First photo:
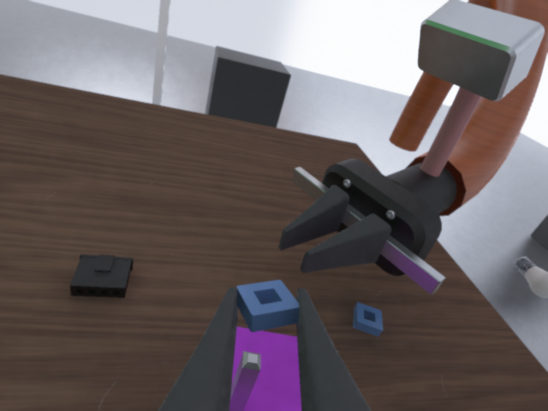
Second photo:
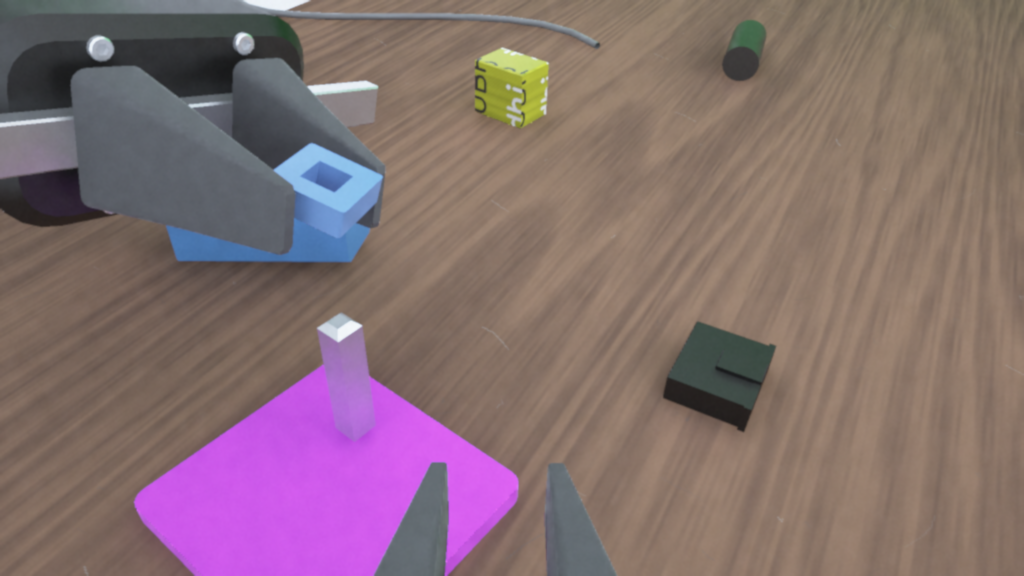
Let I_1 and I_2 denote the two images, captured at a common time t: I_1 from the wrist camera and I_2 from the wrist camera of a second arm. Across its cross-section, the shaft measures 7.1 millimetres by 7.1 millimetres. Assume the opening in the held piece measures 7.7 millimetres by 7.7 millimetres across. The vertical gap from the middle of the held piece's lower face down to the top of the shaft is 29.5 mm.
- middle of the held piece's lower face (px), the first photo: (266, 312)
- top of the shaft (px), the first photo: (252, 358)
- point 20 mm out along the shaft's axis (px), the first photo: (265, 325)
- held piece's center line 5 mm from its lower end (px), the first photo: (267, 300)
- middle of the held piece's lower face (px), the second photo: (322, 202)
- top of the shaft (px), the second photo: (338, 321)
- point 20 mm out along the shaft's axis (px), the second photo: (327, 249)
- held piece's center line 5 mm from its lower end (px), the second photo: (325, 182)
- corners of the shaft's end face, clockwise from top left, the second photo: (326, 322), (339, 313), (350, 320), (337, 329)
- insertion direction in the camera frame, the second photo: [-0.02, 0.78, 0.62]
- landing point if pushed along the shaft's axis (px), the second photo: (339, 312)
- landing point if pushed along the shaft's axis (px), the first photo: (247, 362)

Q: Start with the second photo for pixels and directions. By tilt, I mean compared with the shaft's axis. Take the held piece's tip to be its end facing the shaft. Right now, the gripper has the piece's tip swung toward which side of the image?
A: Left

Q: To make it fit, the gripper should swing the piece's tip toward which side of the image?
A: Right

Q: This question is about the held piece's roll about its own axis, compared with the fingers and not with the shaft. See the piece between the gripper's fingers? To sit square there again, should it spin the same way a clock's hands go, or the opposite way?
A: It should spin the same way as a clock's hands, by 22°.

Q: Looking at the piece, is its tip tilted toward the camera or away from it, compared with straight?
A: away

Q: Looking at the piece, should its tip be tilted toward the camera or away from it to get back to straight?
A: toward

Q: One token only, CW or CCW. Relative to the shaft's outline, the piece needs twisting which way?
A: CW

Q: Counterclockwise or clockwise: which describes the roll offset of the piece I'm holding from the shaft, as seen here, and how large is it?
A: Counterclockwise, 20°.

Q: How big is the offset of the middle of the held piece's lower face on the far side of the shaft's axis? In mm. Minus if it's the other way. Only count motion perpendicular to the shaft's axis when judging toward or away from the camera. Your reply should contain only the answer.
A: 3.0

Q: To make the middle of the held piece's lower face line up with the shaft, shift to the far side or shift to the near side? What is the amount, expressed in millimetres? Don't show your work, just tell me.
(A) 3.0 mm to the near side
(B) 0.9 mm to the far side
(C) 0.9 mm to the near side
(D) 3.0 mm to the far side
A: A

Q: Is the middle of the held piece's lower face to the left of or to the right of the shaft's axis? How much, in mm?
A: 0.5 mm right
